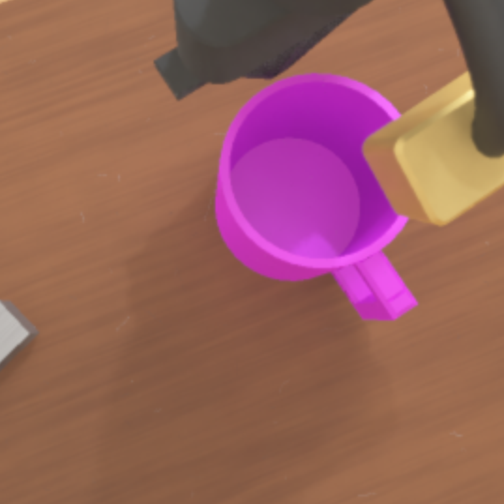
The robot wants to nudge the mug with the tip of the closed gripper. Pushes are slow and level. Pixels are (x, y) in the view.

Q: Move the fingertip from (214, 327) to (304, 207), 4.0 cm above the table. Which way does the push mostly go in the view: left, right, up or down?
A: up

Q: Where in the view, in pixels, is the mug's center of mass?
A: (307, 203)

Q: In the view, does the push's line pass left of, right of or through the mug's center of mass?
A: Through it

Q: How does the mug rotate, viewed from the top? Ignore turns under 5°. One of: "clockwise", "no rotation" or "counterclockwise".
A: no rotation
